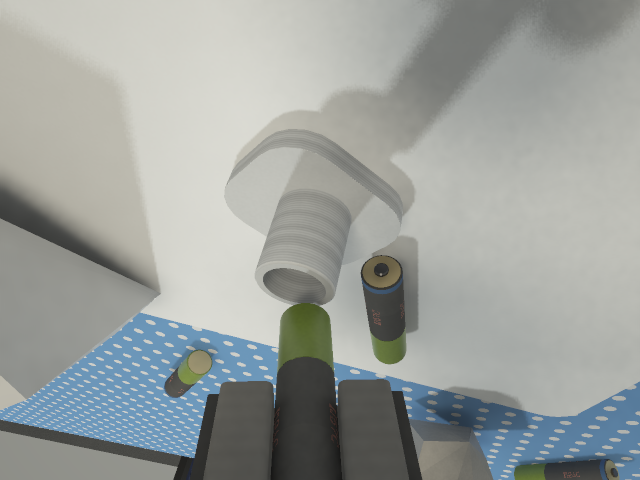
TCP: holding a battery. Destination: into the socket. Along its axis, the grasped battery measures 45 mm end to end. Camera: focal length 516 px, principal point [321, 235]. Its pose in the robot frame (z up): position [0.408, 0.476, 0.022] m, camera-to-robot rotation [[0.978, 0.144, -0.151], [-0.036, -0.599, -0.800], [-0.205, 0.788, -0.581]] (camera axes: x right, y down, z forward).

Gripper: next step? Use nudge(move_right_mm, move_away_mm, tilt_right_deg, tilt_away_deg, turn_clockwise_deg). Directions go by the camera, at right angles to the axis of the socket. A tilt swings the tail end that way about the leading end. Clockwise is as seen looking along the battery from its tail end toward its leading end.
nudge(-4.1, -6.2, -9, 27, 0)
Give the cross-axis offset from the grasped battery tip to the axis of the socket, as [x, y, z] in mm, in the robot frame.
[-2.8, 6.9, 0.0]
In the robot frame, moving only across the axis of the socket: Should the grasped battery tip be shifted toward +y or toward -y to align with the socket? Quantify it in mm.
+y, 7 mm
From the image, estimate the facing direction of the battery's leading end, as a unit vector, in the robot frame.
[-0.23, -0.40, -0.88]
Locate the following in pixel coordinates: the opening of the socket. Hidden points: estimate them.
[294, 286]
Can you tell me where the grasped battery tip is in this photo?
[305, 322]
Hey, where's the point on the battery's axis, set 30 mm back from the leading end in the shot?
[306, 443]
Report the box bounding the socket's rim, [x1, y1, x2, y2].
[262, 268, 325, 303]
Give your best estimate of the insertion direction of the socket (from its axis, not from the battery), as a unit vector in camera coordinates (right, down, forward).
[0.21, -0.79, 0.58]
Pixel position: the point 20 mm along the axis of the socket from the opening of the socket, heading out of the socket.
[267, 380]
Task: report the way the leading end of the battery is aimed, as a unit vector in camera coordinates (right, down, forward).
[-0.03, -0.49, 0.87]
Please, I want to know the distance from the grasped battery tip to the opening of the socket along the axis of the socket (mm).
4 mm
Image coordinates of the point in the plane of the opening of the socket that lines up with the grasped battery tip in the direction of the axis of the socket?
[309, 305]
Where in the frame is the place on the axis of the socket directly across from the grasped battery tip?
[289, 303]
